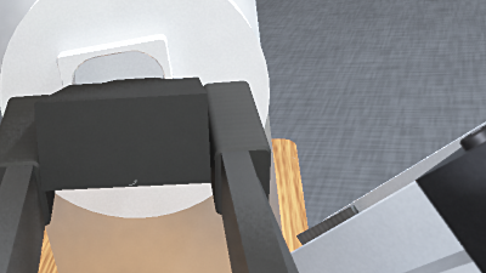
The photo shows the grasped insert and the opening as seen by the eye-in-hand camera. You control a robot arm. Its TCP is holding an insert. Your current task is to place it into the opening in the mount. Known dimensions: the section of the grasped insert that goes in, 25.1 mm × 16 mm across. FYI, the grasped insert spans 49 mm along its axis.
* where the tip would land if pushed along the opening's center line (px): [139, 70]
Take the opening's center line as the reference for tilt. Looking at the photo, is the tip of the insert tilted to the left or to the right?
To the right.
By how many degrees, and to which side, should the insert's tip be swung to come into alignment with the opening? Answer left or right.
4 degrees, left
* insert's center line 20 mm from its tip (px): [132, 120]
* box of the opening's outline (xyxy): [72, 52, 164, 116]
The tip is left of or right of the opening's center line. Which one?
right
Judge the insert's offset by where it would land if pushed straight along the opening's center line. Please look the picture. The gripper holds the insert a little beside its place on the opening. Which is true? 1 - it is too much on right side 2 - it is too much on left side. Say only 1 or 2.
1
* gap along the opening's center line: 31.4 mm
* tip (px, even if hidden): [137, 109]
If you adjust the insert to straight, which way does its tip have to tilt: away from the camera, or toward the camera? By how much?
Toward the camera, 14 degrees
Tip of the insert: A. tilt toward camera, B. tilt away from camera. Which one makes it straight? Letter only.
A
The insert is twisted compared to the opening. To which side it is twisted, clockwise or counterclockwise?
Clockwise
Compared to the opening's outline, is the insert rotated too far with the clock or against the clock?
with
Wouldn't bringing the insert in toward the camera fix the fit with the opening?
No
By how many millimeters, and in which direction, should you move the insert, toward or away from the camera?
5.0 mm away from the camera
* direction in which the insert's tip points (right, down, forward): [0.07, -0.16, 0.99]
